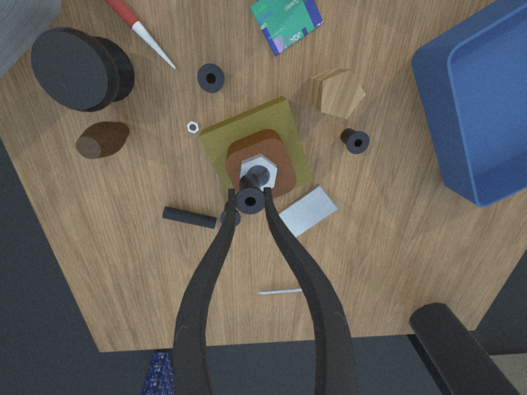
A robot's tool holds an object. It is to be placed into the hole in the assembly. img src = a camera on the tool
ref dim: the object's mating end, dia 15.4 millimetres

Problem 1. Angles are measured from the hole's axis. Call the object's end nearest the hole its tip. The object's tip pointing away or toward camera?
toward
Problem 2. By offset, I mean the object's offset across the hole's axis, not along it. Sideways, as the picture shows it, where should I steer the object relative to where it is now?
Further right
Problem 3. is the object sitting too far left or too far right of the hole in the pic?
too far left
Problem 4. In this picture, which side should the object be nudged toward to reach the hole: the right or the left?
It should be nudged toward the right.
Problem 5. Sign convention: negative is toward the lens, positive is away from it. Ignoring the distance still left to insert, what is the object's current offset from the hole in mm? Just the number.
3.0
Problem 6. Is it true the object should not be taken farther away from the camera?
Yes
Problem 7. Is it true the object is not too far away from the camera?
No
